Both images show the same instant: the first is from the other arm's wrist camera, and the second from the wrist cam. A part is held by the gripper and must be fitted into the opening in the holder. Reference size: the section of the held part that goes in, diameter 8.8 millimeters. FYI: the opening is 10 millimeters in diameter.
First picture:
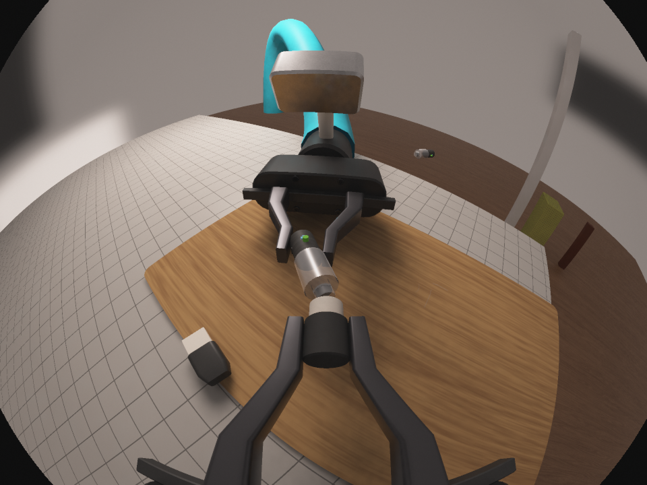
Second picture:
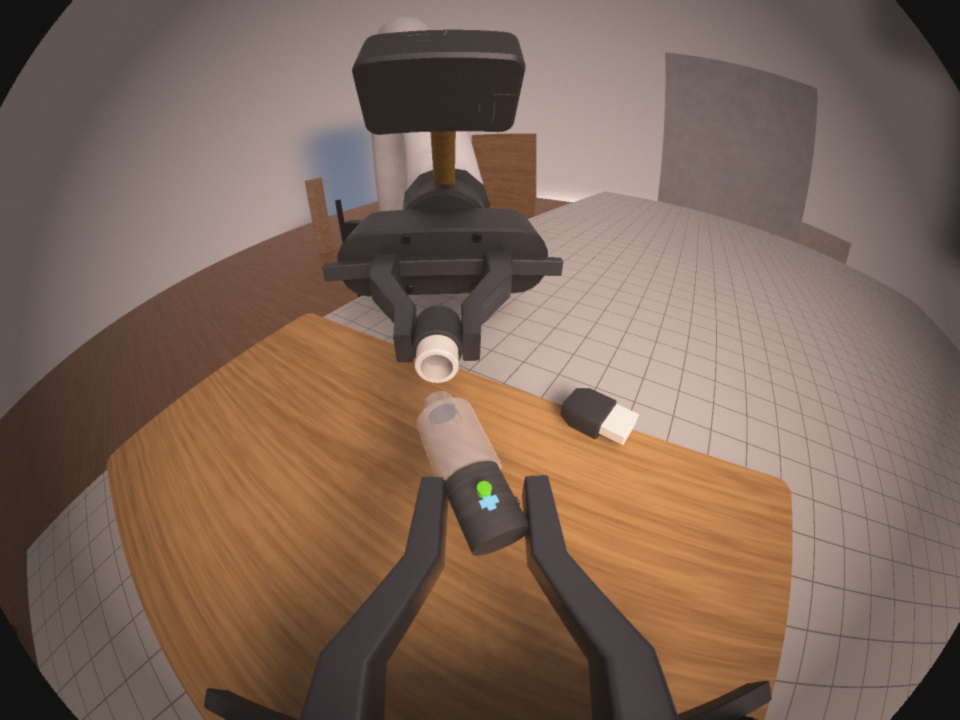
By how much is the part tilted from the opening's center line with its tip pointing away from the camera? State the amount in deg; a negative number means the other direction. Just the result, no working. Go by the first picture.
-4
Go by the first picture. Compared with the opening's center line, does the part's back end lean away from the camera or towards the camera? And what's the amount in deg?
away, 4 deg
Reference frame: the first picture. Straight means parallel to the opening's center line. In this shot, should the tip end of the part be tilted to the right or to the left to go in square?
It should be tilted to the left.
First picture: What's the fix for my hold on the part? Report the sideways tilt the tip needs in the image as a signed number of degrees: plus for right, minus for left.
-19°
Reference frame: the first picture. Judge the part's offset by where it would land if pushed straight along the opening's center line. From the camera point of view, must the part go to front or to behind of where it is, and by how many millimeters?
To front, 6.5 mm
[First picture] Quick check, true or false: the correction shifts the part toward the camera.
True
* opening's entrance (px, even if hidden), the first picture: (326, 305)
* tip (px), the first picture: (326, 298)
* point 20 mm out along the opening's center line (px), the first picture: (326, 268)
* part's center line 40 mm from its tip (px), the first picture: (303, 246)
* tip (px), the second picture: (437, 401)
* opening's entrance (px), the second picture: (436, 367)
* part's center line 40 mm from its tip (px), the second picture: (491, 520)
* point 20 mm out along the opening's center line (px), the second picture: (435, 417)
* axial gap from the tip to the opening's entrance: 7.7 mm
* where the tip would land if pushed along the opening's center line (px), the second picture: (437, 383)
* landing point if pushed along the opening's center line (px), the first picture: (326, 313)
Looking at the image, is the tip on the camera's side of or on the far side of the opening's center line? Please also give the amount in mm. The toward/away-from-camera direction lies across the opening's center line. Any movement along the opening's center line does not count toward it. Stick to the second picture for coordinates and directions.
far side, 6.5 mm
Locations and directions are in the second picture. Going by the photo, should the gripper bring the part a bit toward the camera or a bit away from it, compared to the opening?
A bit toward the camera, 6.5 mm.
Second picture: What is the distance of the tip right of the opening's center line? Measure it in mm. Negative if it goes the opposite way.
0.4
